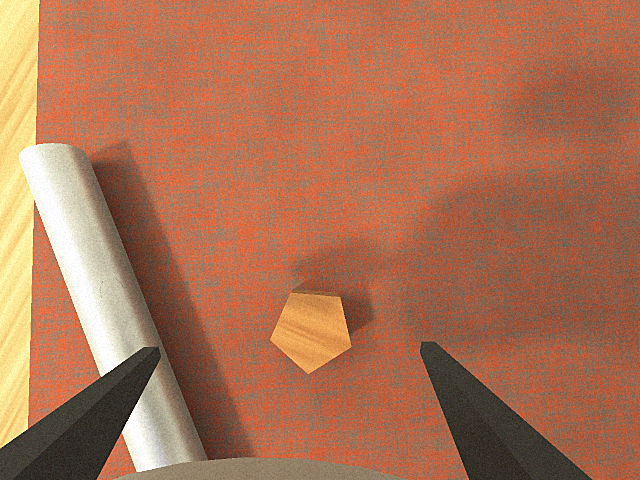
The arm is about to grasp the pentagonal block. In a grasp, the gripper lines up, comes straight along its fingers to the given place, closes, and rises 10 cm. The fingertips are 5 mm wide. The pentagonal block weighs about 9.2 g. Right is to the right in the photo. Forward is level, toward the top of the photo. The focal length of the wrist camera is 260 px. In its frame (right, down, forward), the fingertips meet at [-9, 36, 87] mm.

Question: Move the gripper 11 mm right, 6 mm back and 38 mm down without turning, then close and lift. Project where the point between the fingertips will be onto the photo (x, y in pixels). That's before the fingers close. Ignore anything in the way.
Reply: [320, 334]

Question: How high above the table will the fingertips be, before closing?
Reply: 11 mm

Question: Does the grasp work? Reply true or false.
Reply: true

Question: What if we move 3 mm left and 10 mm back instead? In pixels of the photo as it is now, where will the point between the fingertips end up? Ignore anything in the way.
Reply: [281, 379]

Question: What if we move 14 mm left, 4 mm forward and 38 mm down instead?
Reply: [270, 314]
